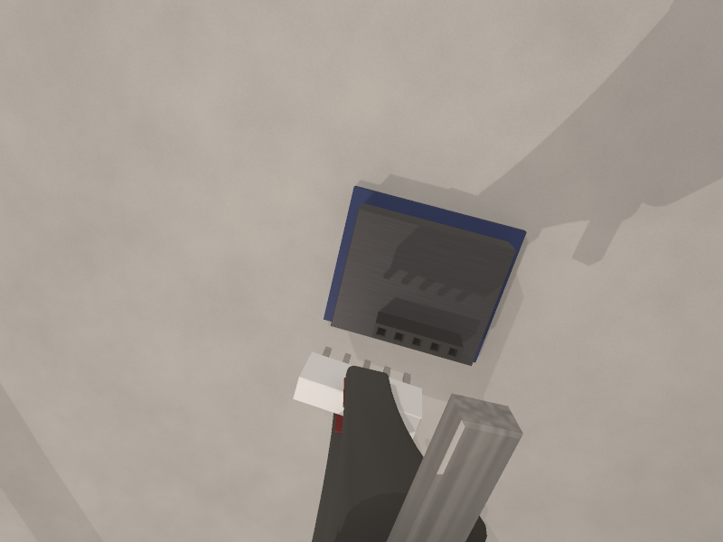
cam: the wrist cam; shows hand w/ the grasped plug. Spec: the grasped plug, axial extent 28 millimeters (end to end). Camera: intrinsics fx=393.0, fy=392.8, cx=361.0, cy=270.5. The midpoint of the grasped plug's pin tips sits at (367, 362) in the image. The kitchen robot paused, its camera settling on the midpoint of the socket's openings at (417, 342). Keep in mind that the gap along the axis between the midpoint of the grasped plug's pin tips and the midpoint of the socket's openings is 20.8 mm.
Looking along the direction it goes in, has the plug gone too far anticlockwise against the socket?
No
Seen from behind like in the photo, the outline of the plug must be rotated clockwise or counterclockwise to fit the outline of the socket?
counterclockwise
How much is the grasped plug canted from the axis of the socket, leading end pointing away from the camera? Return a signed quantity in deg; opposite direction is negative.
0
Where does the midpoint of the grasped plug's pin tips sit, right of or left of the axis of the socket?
left
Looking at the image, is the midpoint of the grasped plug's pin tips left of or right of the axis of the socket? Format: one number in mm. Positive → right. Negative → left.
-19.1
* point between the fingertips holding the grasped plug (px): (360, 394)
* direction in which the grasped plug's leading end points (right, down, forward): [0.14, -0.30, 0.94]
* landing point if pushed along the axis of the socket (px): (373, 337)
